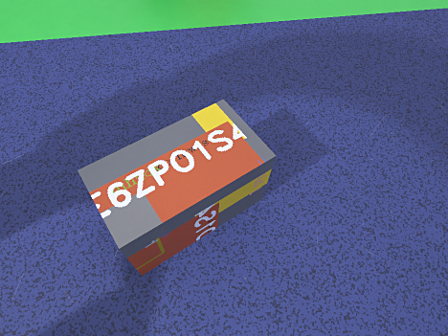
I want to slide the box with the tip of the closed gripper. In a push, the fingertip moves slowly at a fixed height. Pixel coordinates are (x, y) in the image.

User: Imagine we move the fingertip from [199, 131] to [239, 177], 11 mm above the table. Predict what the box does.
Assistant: It slides, and turns clockwise by about 45° (seen from above).
